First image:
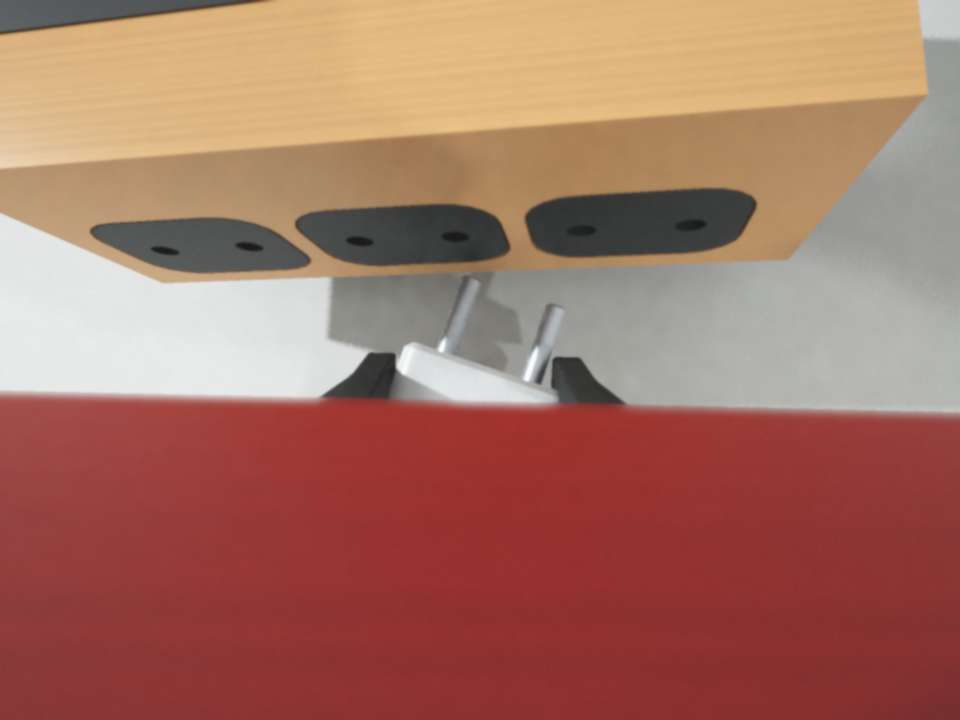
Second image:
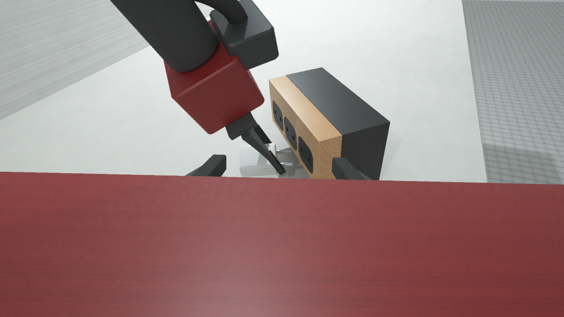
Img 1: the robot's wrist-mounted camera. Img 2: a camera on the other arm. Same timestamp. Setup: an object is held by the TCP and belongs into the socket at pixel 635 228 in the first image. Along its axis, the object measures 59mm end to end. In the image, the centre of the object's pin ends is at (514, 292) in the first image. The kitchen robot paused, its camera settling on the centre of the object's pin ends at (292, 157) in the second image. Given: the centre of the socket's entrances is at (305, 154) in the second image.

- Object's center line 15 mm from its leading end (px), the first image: (491, 358)
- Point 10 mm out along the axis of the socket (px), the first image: (636, 282)
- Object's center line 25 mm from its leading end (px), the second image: (270, 159)
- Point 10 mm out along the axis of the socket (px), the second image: (296, 157)
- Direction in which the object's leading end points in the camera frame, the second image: [1.00, -0.08, -0.02]
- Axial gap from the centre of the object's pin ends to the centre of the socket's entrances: 5.5 mm
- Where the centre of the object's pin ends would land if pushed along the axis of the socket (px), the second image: (296, 155)
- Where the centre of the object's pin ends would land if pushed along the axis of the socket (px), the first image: (514, 267)
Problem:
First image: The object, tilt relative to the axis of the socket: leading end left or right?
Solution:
Right
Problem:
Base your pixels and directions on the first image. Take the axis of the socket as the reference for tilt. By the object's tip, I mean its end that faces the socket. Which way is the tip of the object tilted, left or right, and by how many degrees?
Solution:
Right, 18 degrees
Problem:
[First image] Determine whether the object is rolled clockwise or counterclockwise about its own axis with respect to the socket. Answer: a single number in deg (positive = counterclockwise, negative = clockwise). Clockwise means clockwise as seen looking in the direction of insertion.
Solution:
-12
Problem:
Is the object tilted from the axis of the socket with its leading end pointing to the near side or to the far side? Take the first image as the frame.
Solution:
Near side
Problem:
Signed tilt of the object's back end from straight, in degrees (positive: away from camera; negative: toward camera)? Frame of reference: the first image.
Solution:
+2°
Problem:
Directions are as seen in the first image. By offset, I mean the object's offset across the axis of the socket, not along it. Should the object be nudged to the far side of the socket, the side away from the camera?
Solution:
No
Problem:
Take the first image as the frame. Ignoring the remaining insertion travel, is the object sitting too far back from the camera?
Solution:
Yes.
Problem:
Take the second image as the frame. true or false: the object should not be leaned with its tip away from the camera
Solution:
false
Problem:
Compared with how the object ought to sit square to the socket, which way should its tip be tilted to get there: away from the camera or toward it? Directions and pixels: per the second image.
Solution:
Away from the camera
